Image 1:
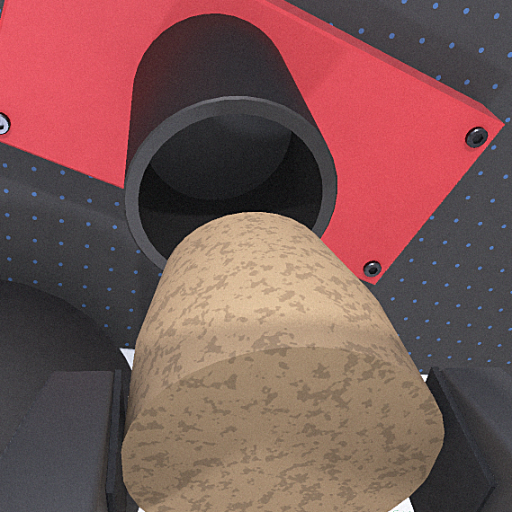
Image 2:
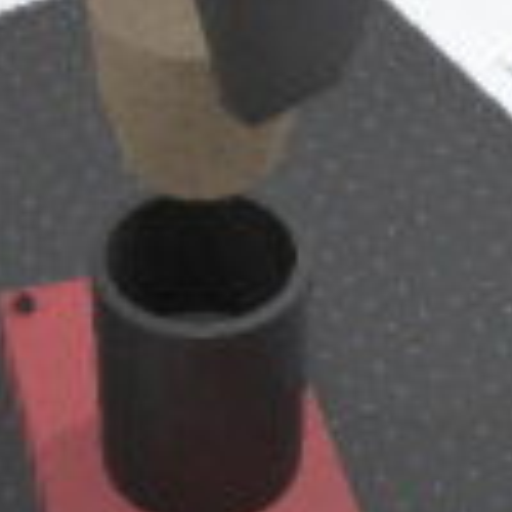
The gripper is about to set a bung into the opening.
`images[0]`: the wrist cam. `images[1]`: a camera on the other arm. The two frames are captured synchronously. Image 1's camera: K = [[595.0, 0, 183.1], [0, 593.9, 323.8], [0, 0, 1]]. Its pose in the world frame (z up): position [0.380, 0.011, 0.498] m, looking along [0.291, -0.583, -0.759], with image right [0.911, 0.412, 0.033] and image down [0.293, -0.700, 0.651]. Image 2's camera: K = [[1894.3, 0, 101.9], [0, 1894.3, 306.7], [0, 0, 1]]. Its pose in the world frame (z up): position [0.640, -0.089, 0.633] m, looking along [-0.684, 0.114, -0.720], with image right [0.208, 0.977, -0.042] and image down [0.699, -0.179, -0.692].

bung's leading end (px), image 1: (246, 287)
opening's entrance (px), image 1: (230, 204)
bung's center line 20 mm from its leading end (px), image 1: (265, 384)
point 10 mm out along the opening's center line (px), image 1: (235, 234)
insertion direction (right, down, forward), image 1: [-0.03, -0.65, 0.76]
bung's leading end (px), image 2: (200, 146)
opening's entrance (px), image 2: (200, 254)
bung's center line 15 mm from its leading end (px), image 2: (200, 75)
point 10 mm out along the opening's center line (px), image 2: (200, 212)
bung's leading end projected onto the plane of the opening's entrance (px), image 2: (201, 255)
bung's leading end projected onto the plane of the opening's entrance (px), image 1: (231, 204)
